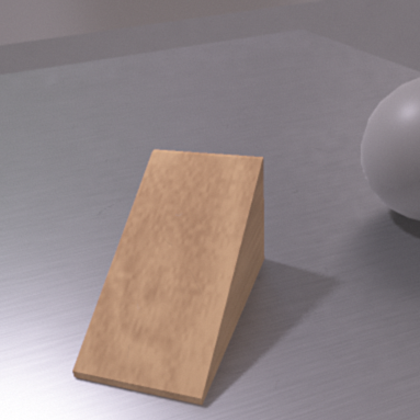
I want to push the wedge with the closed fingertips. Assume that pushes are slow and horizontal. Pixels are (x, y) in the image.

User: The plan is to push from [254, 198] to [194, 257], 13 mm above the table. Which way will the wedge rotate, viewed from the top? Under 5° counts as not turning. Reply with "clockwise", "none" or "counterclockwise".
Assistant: none
